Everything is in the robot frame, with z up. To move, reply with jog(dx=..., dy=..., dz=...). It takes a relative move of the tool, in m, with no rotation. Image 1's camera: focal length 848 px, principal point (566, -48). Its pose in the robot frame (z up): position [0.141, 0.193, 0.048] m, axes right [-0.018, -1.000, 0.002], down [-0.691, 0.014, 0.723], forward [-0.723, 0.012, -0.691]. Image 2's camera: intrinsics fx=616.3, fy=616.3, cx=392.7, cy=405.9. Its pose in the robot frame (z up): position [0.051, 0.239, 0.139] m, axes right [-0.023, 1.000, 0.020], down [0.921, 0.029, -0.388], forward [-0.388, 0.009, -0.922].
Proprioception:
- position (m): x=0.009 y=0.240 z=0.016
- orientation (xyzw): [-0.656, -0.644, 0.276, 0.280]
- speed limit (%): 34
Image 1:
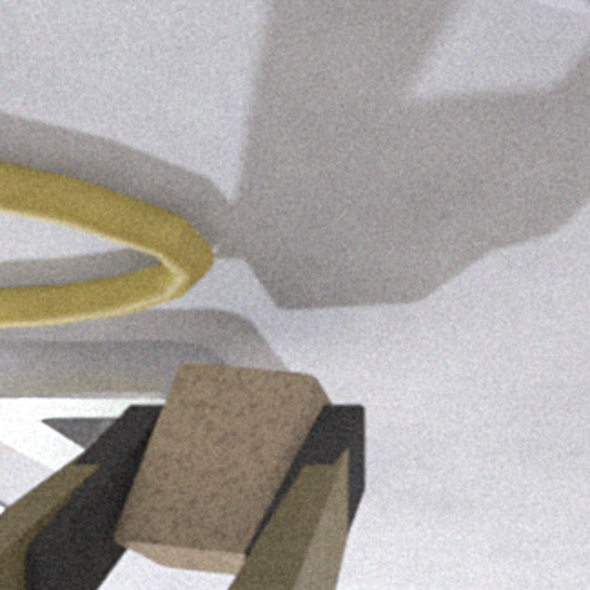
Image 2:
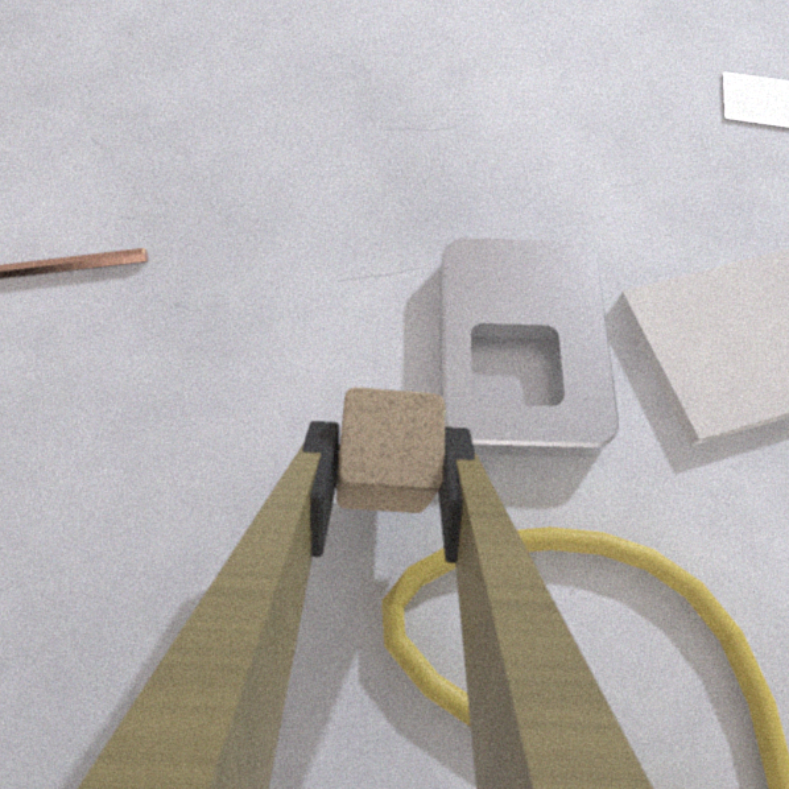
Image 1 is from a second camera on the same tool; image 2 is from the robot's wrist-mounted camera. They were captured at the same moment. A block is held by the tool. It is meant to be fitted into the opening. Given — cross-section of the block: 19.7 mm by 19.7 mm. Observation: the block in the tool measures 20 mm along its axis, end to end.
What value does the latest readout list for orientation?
[-0.656, -0.644, 0.276, 0.280]
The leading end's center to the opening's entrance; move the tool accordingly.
jog(dx=-0.027, dy=0.031, dz=-0.001)
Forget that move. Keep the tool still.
jog(dx=0.000, dy=0.000, dz=0.000)
